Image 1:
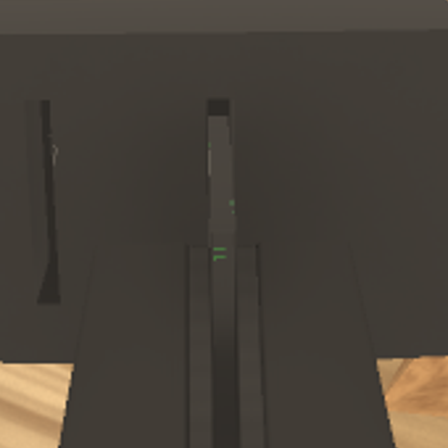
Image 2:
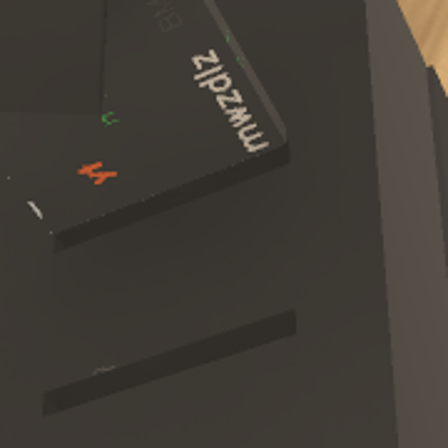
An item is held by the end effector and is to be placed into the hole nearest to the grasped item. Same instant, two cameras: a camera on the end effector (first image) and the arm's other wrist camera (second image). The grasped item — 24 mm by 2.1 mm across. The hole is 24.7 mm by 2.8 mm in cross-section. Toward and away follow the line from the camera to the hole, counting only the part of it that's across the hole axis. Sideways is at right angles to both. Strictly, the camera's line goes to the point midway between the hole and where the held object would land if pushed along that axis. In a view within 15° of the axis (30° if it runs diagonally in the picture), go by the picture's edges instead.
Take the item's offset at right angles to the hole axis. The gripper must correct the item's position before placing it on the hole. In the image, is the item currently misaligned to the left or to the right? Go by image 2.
To the right

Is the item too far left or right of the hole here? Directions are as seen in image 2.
right
